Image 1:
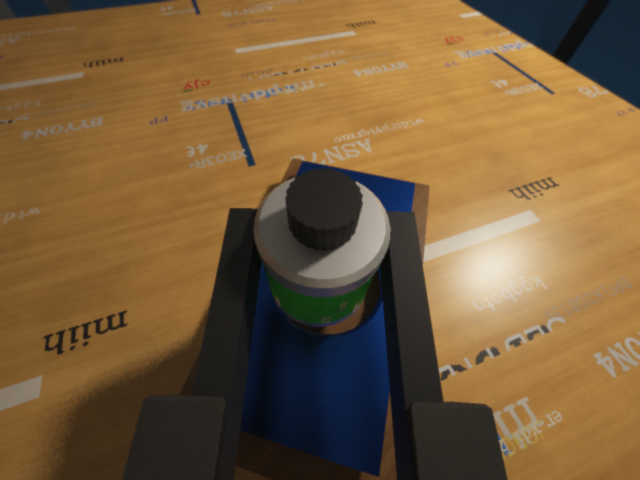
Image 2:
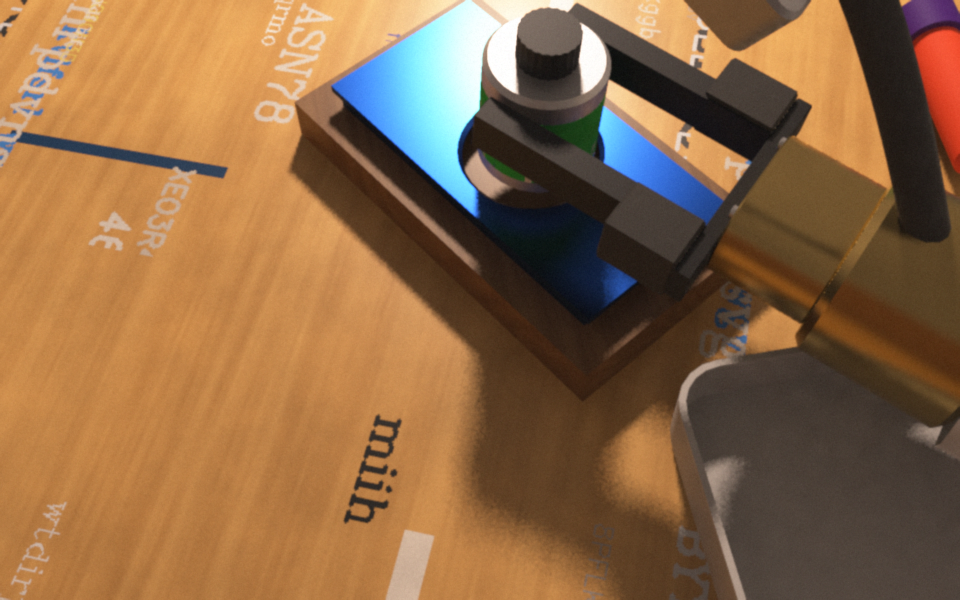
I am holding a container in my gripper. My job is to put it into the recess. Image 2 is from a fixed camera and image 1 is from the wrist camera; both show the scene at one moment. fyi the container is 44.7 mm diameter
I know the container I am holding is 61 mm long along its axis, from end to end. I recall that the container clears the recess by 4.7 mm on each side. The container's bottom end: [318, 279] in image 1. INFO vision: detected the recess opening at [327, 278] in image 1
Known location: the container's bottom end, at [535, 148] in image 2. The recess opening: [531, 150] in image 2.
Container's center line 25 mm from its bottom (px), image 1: [320, 255]
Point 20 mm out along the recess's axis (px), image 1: [328, 259]
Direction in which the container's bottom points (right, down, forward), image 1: [-0.03, 0.51, 0.86]
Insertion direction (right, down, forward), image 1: [-0.01, 0.55, 0.84]
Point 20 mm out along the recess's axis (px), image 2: [532, 115]
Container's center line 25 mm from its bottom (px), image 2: [540, 104]
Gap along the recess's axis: 8.1 mm
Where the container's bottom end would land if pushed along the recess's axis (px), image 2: [534, 162]
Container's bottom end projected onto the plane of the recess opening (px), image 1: [318, 286]
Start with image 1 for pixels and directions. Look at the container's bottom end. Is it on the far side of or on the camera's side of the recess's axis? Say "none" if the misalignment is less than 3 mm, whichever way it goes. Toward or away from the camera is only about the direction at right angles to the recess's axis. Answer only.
Camera's side
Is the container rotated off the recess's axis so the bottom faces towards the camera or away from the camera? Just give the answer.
Away
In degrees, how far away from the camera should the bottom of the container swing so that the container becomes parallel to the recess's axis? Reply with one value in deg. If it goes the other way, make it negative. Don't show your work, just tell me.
-3
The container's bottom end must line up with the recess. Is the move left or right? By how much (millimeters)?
4.2 mm right
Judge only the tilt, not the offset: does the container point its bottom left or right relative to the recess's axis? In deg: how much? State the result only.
1 deg left
